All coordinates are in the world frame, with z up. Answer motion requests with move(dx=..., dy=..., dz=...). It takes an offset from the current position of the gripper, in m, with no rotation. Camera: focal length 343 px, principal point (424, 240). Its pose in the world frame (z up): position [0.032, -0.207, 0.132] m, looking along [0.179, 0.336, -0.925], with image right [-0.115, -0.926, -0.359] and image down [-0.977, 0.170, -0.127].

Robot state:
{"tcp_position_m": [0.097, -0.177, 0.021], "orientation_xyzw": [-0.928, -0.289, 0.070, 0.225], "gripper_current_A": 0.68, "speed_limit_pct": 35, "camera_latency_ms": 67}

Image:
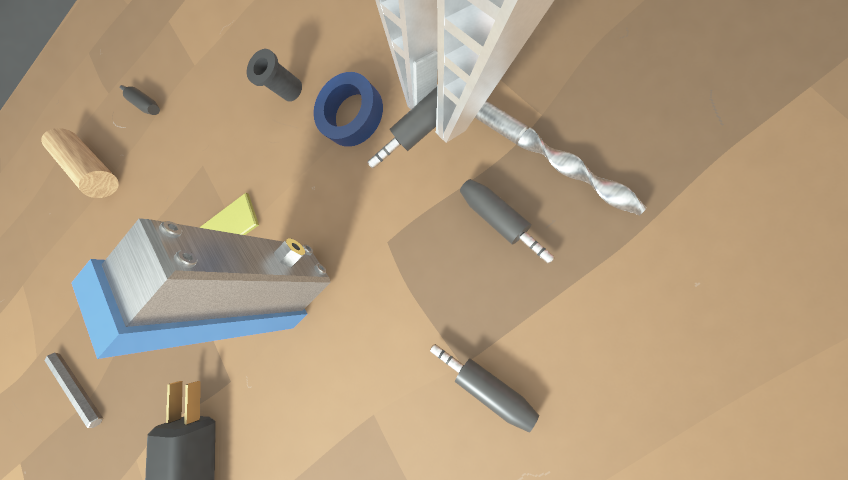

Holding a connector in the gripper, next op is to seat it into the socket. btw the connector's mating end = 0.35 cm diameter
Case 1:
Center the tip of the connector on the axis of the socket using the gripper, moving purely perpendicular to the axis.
move(dx=0.000, dy=0.000, dz=-0.001)
